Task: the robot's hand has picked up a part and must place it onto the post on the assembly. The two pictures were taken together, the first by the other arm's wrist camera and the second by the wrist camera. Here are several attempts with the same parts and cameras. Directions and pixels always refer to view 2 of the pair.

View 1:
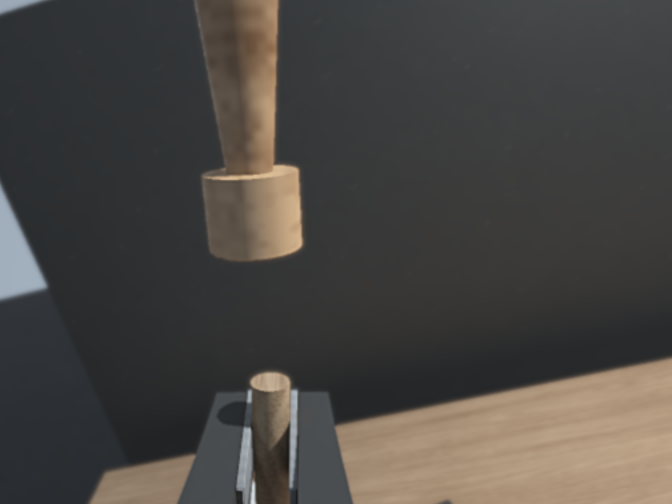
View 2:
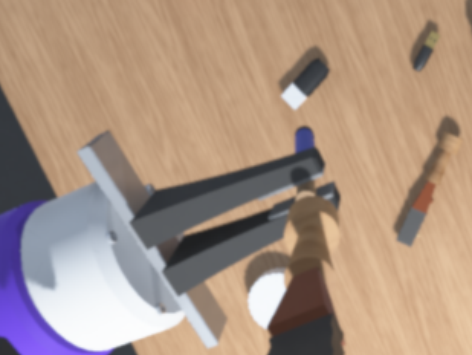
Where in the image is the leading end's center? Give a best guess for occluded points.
(312, 219)

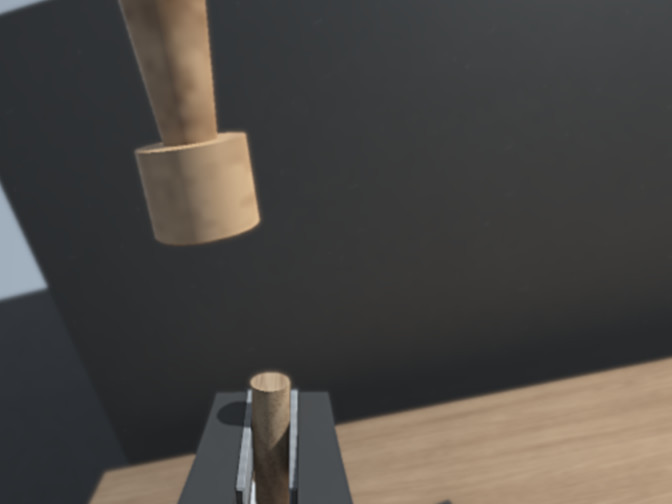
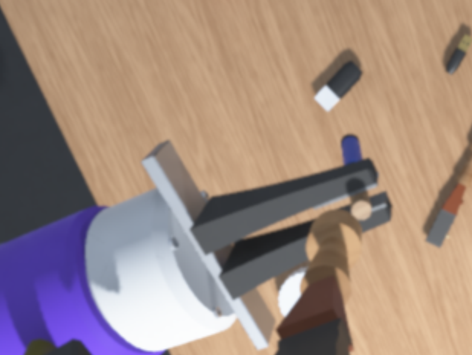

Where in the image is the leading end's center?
(336, 233)
